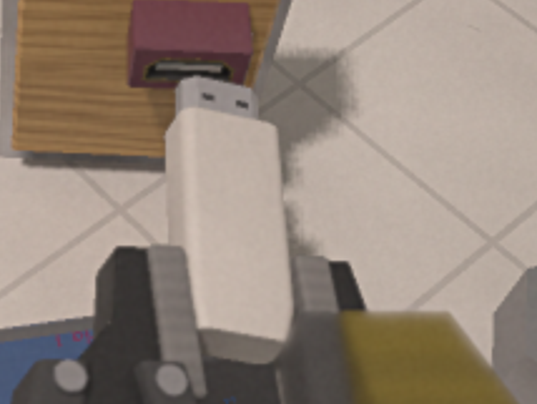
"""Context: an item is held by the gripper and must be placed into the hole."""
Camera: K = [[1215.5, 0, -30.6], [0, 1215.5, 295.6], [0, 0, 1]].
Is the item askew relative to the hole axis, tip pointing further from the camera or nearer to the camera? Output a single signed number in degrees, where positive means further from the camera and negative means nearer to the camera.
0
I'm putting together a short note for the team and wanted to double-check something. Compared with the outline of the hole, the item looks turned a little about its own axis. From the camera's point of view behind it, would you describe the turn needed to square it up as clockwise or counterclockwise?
Counterclockwise
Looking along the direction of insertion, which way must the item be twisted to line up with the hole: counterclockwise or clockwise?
counterclockwise
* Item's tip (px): (218, 89)
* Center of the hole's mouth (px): (189, 70)
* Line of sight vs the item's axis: 50°
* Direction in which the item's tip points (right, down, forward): [0.06, -0.86, 0.50]
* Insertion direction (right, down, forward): [0.06, -0.86, 0.50]
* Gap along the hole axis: 4.1 mm
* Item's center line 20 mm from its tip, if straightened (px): (224, 184)
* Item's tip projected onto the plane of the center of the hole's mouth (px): (217, 71)
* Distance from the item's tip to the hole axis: 4.8 mm
